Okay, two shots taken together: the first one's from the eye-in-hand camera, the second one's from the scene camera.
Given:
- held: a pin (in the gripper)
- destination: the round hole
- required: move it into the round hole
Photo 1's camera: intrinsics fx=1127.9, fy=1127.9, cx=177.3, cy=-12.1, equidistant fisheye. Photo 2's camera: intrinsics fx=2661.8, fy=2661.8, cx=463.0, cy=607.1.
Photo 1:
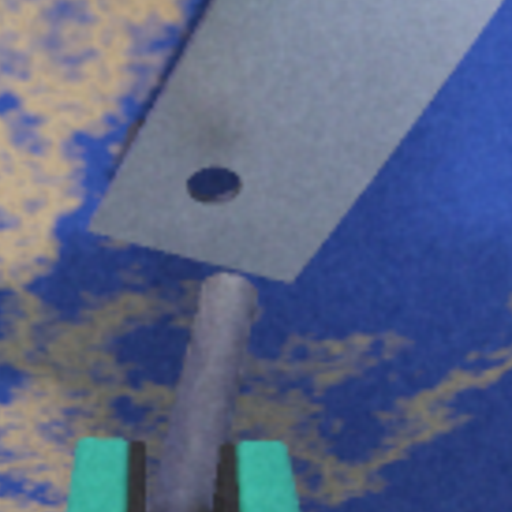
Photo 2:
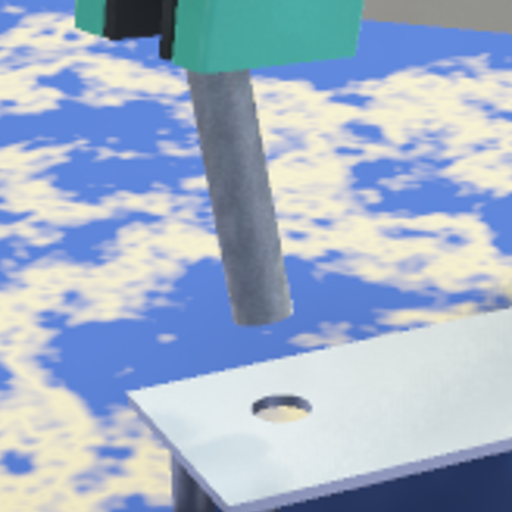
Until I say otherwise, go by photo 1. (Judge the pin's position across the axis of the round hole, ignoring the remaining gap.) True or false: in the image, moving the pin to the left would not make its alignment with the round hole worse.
True
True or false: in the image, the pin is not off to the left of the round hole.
True
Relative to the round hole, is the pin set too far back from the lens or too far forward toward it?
Too far back from the lens, 4.2 mm.
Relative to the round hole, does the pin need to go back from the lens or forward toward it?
Forward toward the lens, 4.2 mm.
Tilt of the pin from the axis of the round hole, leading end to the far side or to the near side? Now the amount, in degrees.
far side, 1°
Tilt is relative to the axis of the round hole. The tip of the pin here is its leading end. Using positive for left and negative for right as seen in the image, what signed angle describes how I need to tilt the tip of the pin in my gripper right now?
12°
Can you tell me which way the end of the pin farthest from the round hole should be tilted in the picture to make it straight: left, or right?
Right
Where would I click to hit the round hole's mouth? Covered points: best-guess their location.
[214, 185]
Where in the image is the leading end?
[229, 291]
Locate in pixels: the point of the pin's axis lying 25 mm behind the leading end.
[190, 468]
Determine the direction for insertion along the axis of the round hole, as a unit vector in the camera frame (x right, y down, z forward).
[-0.01, -0.60, 0.80]
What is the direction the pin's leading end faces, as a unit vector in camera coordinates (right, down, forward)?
[0.20, -0.59, 0.78]
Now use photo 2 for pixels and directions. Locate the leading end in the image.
[263, 316]
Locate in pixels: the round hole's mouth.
[281, 408]
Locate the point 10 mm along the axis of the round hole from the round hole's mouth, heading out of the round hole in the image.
[278, 330]
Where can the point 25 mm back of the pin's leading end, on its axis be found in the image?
[222, 97]
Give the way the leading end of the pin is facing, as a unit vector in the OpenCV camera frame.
[0.14, 0.90, 0.41]
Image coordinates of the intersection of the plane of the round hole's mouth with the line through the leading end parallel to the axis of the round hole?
[266, 425]
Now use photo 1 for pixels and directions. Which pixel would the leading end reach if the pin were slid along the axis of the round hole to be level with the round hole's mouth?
[225, 207]
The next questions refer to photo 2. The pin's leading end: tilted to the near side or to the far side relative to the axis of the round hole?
near side
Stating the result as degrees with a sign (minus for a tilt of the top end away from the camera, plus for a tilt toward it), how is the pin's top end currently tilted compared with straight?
-8°
